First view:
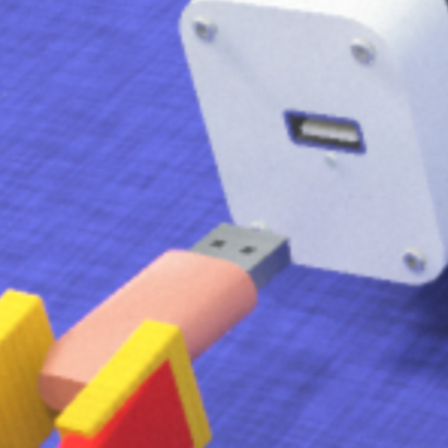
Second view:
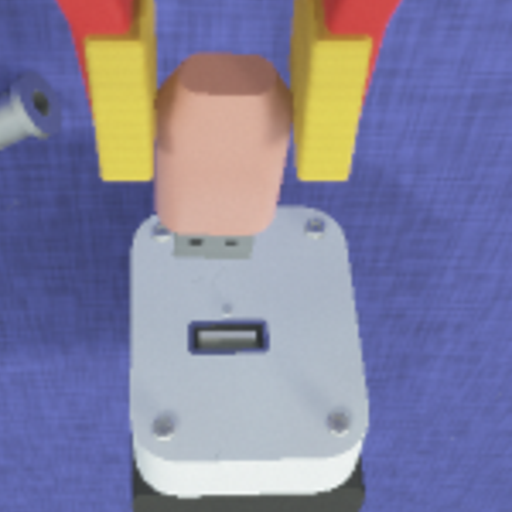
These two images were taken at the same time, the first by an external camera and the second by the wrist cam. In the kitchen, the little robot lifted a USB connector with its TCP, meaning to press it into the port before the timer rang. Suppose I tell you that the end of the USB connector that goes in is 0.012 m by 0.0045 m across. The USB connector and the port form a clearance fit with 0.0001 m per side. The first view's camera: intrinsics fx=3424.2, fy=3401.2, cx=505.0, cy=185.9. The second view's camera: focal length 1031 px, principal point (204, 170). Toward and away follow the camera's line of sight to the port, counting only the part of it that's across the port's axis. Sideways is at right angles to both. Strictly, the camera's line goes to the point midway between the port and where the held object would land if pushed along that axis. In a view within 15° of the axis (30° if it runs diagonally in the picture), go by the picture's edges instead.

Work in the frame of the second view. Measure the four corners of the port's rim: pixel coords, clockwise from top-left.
(192, 325), (262, 323), (264, 348), (192, 350)

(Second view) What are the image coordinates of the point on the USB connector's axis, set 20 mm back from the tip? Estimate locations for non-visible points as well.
(217, 181)

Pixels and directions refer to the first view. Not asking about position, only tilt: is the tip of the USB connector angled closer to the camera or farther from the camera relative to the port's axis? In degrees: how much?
4° farther

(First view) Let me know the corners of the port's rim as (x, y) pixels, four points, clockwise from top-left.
(287, 113), (355, 124), (361, 150), (294, 139)

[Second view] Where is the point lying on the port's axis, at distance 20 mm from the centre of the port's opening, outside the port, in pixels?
(231, 276)

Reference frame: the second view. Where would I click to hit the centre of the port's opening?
(228, 337)

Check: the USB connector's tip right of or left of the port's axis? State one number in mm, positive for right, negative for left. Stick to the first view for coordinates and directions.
3.9

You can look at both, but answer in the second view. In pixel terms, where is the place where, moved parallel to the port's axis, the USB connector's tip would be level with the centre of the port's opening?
(210, 324)

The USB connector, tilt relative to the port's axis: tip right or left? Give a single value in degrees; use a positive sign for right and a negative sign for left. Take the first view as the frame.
6

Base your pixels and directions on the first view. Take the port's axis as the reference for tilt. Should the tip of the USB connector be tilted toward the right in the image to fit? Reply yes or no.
no

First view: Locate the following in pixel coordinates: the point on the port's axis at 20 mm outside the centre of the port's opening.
(255, 205)

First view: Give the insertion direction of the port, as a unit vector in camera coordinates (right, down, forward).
[0.48, -0.56, 0.68]

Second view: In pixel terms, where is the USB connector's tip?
(212, 246)

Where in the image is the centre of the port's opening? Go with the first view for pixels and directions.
(324, 131)

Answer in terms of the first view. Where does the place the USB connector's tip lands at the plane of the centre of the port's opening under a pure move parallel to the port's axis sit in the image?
(344, 148)

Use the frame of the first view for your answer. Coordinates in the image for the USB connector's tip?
(257, 241)

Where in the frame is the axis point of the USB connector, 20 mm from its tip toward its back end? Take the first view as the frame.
(177, 308)
